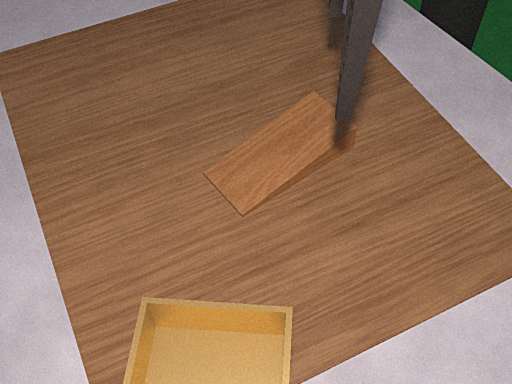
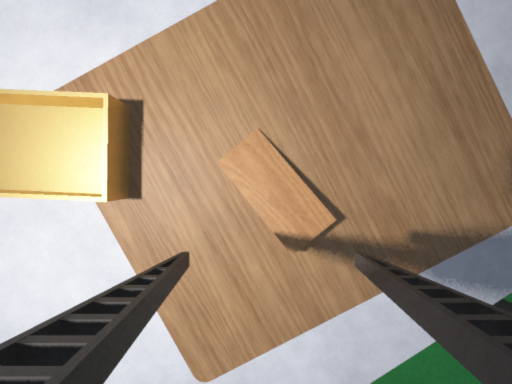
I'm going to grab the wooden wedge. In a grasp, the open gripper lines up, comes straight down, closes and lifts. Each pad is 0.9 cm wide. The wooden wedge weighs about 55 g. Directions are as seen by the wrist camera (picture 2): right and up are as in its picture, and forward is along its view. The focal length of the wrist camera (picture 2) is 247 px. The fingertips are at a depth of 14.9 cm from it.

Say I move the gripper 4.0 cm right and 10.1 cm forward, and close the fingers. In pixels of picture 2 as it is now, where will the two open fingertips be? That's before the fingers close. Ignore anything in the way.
(255, 231) and (354, 232)

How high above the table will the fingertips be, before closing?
1.2 cm

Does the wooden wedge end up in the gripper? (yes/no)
no

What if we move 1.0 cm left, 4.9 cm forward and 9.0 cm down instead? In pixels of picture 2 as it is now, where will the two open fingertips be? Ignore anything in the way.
(192, 355) and (318, 355)

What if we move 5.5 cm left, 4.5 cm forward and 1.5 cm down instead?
(134, 262) and (261, 262)

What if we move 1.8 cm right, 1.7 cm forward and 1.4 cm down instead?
(223, 273) and (372, 273)
